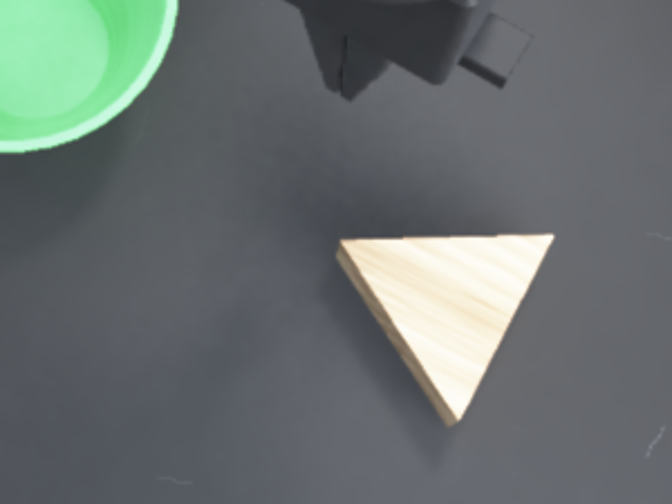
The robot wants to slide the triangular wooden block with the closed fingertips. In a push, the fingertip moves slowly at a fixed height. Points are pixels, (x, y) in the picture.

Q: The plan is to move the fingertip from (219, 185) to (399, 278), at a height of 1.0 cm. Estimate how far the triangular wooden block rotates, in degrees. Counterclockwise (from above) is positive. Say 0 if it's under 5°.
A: 0
